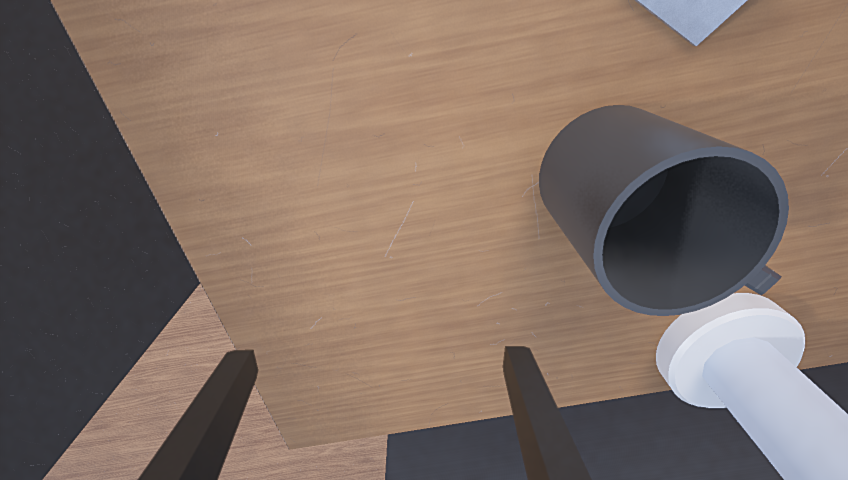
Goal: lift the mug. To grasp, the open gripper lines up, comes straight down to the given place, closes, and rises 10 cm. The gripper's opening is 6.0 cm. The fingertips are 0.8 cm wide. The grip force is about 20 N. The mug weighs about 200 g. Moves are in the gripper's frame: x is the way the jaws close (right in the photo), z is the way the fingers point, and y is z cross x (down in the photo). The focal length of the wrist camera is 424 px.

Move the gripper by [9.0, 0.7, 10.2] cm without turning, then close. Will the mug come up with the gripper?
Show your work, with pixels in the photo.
Open fingertips: [523, 213] and [650, 212]
Their height above the table: 5.1 cm
Way in: clear.
The fingers overlap it by 3.3 cm from their tips.
Width at the pads: 0.4 cm
Once gripped, the pads press on it head-on.
Weight: about 200 g
Center of mass: [642, 201], 4.1 cm horizontally from the middle of where it's gripped
The pads can hold that.
Answer: Yes

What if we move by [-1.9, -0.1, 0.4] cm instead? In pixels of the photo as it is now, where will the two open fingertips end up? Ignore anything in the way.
[181, 346] and [424, 343]

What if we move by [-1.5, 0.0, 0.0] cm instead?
[192, 360] and [441, 357]
